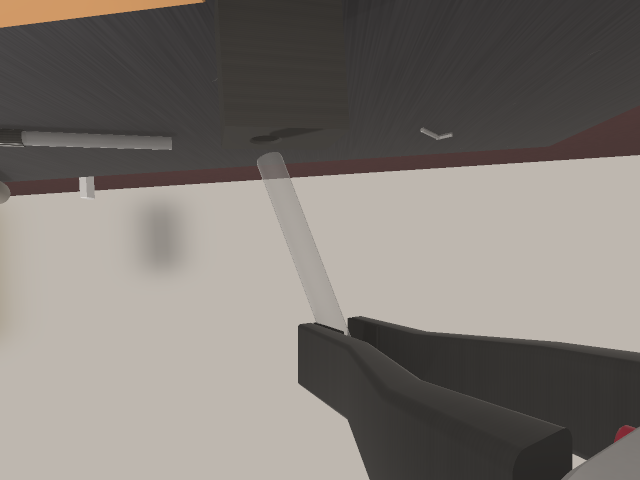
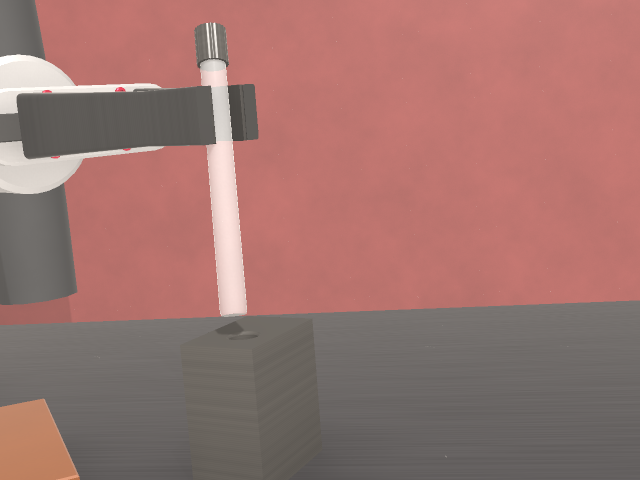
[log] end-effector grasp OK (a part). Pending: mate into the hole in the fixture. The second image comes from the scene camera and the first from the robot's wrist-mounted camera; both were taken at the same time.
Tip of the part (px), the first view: x=268, y=157
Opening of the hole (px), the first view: x=265, y=140
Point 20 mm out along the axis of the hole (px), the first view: x=269, y=197
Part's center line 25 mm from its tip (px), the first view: x=294, y=225
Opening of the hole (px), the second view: x=243, y=335
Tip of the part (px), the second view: x=233, y=315
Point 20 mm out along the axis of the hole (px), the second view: x=238, y=275
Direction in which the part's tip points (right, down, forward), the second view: [0.11, 0.98, -0.19]
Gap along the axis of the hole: 7 mm
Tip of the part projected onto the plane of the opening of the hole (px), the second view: x=235, y=335
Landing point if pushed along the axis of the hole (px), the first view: x=267, y=137
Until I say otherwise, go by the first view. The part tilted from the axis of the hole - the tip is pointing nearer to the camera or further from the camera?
Further
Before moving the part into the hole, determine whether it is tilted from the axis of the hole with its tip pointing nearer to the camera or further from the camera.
Further
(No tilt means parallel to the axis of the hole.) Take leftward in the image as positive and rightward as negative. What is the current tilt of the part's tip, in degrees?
17°
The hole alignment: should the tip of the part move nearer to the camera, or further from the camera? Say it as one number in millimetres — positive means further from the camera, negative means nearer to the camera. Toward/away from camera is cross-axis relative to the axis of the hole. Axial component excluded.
+3
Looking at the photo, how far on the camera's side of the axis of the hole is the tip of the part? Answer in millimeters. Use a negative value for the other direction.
+3
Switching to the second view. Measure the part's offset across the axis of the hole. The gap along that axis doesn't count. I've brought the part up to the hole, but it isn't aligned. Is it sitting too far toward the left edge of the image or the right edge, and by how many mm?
The left edge, 2 mm
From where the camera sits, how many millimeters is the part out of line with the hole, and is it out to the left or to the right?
2 mm, to the left
